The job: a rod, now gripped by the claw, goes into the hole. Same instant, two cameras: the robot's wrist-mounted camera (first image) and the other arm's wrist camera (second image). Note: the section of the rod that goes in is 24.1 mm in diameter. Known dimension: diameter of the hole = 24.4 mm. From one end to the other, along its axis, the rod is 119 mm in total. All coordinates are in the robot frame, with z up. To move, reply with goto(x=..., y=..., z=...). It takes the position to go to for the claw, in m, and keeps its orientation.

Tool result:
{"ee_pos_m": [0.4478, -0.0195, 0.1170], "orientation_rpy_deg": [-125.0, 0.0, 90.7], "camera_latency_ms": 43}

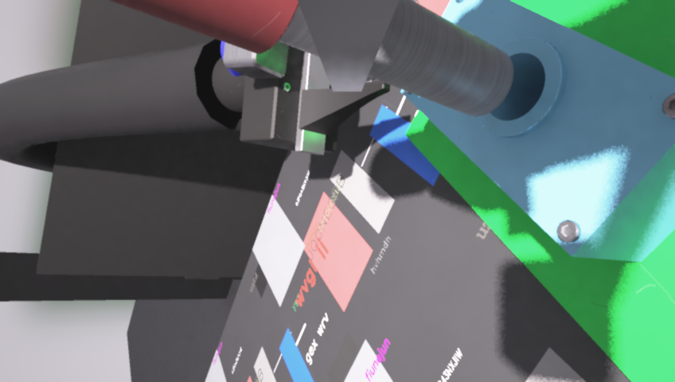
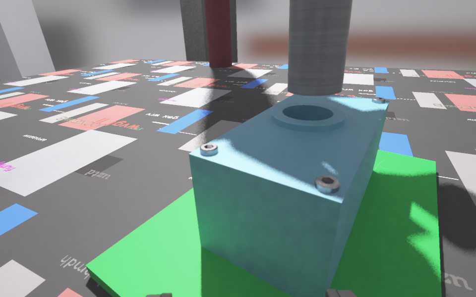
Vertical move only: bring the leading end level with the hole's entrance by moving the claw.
goto(x=0.4478, y=-0.0195, z=0.1050)
